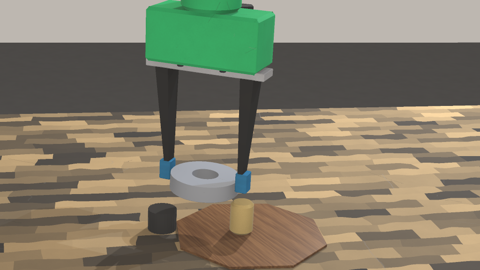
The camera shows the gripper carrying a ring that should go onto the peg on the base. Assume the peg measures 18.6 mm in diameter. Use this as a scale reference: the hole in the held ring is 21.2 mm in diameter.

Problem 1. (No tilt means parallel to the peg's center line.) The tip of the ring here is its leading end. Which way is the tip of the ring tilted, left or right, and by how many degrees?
Left, 2 degrees

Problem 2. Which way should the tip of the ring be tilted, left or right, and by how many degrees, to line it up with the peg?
Right, 2 degrees

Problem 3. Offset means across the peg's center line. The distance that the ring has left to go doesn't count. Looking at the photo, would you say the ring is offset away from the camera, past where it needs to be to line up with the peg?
Yes

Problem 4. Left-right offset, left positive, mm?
31 mm
